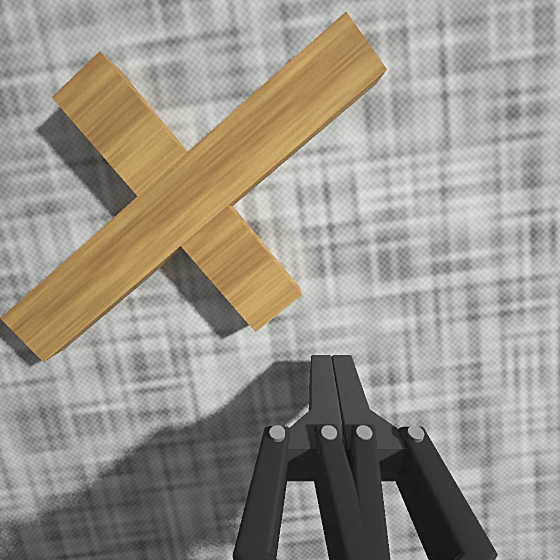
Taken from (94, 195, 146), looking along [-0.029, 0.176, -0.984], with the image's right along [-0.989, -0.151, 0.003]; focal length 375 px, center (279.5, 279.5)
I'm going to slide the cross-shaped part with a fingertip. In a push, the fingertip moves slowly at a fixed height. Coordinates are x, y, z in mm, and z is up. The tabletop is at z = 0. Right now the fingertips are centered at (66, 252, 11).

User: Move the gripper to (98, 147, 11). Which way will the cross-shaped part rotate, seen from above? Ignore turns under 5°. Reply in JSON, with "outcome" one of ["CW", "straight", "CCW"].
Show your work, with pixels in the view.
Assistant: The push goes from (329, 371) to (289, 66).
In the view, it goes mostly up.
The center of mass is at (187, 201).
The push's line passes right of the center of mass.
Pushing up, right of the center of mass, turns it counterclockwise.
Answer: {"outcome": "CCW"}
